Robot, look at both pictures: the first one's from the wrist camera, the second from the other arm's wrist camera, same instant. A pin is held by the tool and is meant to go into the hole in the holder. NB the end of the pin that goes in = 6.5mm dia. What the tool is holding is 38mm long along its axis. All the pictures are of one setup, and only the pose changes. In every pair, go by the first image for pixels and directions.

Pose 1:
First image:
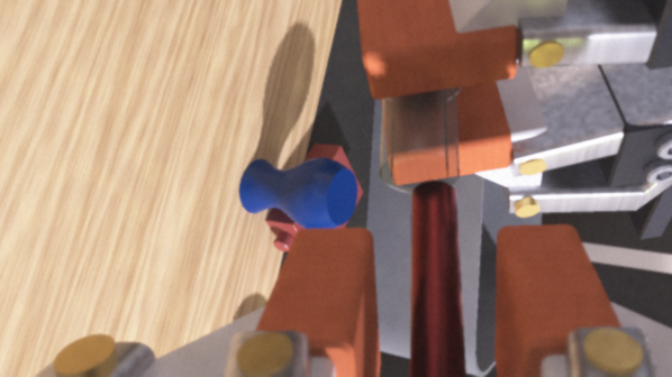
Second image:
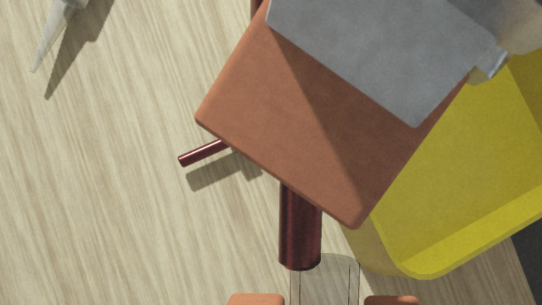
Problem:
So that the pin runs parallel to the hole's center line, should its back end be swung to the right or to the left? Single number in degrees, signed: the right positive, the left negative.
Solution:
0

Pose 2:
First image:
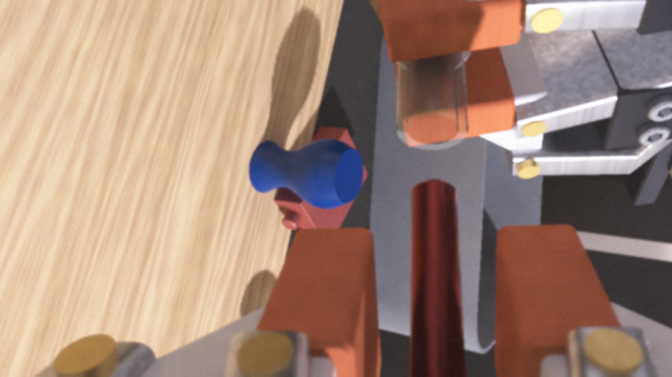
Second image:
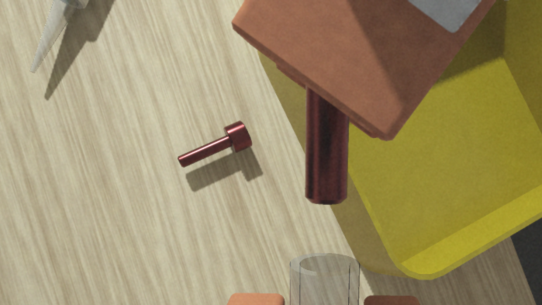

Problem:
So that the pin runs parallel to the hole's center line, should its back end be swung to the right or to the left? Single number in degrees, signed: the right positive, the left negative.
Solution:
0
